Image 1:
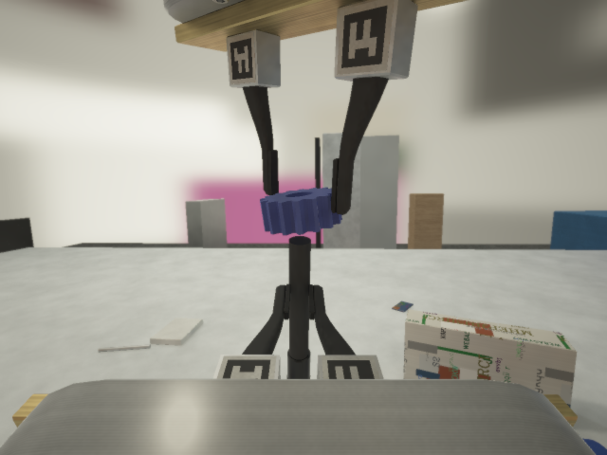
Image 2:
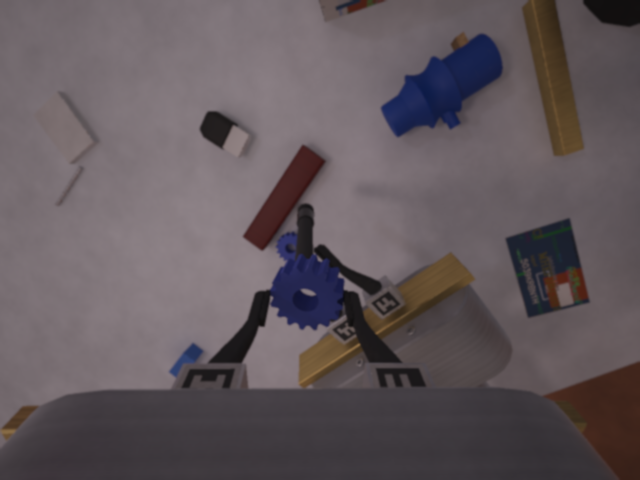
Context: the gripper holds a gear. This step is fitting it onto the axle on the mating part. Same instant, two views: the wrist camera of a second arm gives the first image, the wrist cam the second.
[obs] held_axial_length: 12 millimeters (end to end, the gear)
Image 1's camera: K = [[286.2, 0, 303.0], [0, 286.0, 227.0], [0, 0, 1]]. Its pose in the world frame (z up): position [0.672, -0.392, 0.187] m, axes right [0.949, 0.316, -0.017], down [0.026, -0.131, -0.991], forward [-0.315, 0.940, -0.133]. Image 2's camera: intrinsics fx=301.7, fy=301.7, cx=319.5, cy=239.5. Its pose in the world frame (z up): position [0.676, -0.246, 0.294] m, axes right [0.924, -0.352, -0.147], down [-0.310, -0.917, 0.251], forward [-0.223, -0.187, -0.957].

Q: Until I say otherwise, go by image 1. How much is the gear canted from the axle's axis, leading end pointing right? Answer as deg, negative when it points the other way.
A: 7.7
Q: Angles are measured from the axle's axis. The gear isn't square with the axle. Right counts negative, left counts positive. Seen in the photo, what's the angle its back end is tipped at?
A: 7.7°
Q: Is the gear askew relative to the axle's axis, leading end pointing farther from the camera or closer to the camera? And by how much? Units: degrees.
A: 6.7 degrees closer
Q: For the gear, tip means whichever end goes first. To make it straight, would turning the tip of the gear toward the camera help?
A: No
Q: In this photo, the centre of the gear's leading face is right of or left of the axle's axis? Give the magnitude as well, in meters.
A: 0.0012 m right
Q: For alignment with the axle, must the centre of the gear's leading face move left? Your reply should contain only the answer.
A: Yes
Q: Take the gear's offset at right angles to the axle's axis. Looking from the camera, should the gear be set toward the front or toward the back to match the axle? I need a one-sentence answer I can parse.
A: It should be set toward the back.
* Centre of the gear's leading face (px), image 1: (303, 223)
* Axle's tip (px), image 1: (299, 240)
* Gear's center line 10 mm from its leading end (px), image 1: (299, 198)
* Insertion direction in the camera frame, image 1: [-0.01, 0.93, 0.37]
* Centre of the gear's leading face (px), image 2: (310, 284)
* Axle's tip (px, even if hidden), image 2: (303, 271)
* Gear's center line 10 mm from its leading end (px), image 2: (306, 298)
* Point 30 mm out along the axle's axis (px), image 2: (302, 313)
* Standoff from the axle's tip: 0.0086 m
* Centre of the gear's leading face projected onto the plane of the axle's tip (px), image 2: (310, 274)
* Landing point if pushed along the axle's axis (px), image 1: (302, 243)
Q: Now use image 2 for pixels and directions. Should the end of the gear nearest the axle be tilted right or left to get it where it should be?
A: left
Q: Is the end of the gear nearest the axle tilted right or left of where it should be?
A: right
